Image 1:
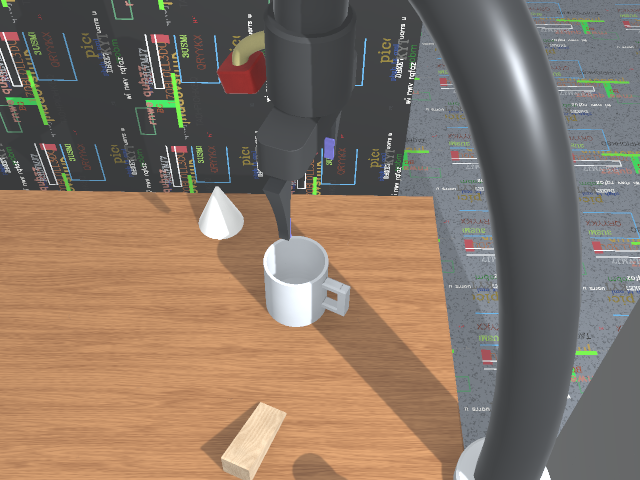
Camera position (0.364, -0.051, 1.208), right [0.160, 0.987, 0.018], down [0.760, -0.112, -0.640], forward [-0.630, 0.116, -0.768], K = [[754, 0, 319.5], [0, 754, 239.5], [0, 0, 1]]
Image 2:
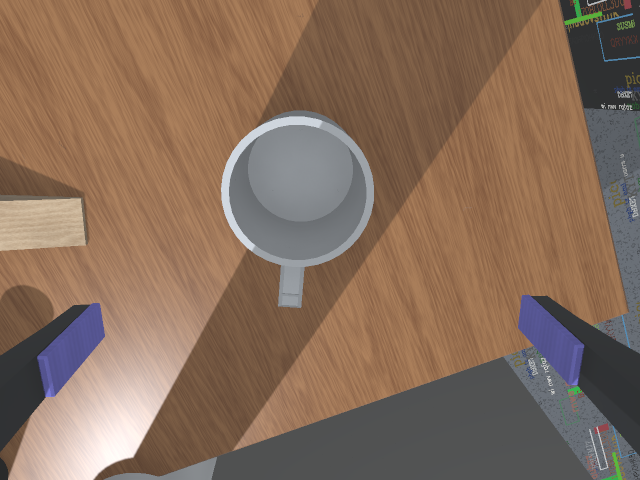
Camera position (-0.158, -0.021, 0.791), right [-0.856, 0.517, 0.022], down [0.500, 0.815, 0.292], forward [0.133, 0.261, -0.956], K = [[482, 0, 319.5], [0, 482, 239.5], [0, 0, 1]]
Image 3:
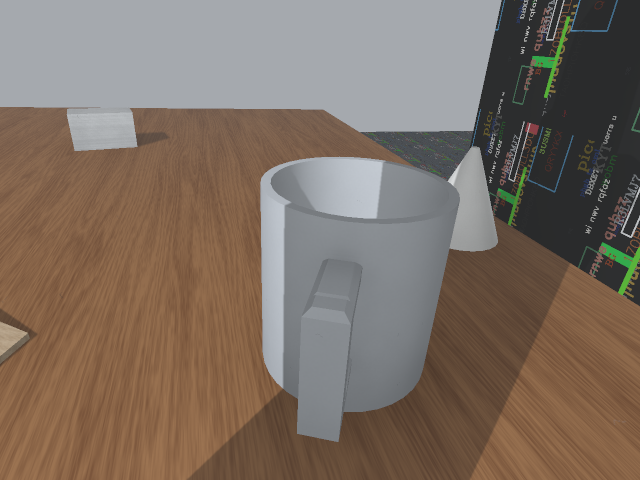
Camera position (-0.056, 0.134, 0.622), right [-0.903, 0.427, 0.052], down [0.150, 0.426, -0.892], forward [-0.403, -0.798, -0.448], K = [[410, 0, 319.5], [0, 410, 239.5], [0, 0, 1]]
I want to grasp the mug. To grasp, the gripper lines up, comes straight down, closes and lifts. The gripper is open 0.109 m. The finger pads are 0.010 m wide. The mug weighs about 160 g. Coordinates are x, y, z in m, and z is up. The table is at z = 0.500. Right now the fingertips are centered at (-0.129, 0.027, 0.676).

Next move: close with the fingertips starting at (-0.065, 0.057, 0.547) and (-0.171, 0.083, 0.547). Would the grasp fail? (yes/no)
no
